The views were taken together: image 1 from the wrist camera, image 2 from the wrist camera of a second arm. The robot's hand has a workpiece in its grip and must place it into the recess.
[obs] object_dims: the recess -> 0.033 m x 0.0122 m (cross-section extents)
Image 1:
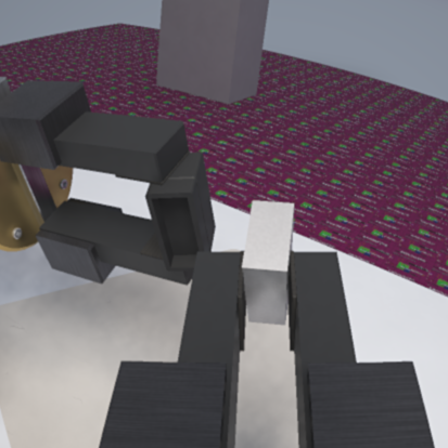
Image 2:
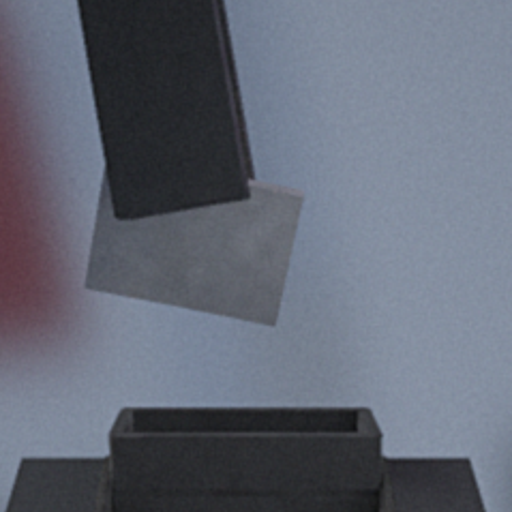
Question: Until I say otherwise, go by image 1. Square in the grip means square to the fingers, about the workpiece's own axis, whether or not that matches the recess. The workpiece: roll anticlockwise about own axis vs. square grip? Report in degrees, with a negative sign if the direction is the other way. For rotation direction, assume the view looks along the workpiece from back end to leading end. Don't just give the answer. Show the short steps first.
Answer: Across its leading end, its midline runs from (254, 233) to (292, 236)
Square in the fingers, that would run from (254, 233) to (292, 237)
So it's rolled about 1° anticlockwise
Answer: 1

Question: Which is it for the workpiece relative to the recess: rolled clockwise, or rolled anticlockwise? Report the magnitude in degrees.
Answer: Clockwise, 3 degrees

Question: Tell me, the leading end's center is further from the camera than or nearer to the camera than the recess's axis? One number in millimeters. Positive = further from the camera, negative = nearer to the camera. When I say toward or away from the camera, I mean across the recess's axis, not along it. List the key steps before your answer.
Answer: Image 1: leading end at (273, 235), recess at (178, 234)
Image 2: leading end at (183, 300), recess at (245, 420)
Let g be the gap along the axis, d the offset away from image 1's camera, and s the offset to the right in image 1
s ≈ 30.5 mm
In image 1 it looks -7.0 mm out along the axis: 0.71 g + 0.7 d - 0.09 s = -7.0
In image 2 it looks 20.5 mm out along the axis: 0.97 g - 0.06 d + 0.25 s = 20.5
Solving: g = 12.1 mm, d = -18.4 mm
Answer: -18.4

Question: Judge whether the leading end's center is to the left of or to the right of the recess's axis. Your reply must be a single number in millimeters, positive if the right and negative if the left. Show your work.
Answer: Leading end at (273, 235), recess at (178, 234)
Gap along the axis ≈ 12.1 mm
Pushed straight in, it lands at (275, 209)
Its miss has a component of 91.9 px to the right
Scale that way ≈ 3.02 px/mm
Offset = 91.9 / 3.02 = 30.4 mm
Answer: 30.4

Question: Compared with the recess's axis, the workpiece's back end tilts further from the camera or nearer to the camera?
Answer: Further

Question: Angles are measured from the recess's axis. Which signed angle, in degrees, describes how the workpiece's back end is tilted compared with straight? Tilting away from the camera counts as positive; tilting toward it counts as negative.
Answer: +12°

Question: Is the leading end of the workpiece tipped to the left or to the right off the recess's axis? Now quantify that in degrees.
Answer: Right, 1 degree

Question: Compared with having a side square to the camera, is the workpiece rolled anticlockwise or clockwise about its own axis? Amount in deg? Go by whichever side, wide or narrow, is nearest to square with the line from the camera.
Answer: Anticlockwise, 5 degrees
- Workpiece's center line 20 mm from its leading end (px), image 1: (266, 292)
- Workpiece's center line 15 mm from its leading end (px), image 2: (199, 214)
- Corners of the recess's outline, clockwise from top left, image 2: (132, 410), (358, 410), (368, 432), (122, 432)
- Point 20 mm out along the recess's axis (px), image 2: (245, 278)
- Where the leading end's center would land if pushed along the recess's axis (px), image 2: (184, 369)

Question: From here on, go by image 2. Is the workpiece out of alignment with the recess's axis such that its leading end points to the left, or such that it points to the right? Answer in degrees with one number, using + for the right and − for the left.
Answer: -11
